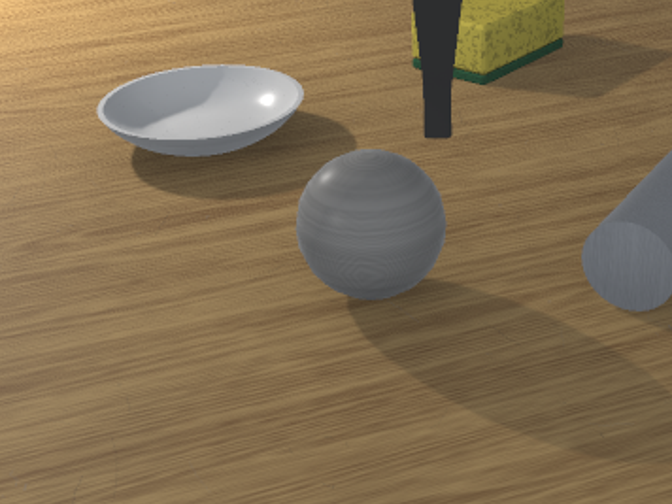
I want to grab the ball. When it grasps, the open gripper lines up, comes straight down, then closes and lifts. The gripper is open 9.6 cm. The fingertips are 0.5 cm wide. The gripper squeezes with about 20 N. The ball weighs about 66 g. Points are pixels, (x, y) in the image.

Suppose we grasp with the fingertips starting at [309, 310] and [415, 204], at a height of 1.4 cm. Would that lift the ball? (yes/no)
yes
